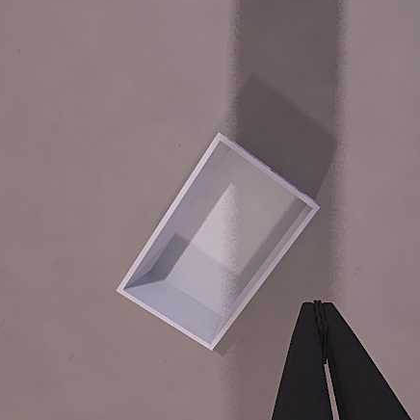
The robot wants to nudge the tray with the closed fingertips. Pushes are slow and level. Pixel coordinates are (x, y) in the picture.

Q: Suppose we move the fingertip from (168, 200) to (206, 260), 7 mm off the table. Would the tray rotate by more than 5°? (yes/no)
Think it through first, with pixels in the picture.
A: In the picture, it goes mostly down.
The center of mass is at (224, 240).
The push's line passes left of the center of mass.
Pushing down, left of the center of mass, turns it counterclockwise.
Answer: yes
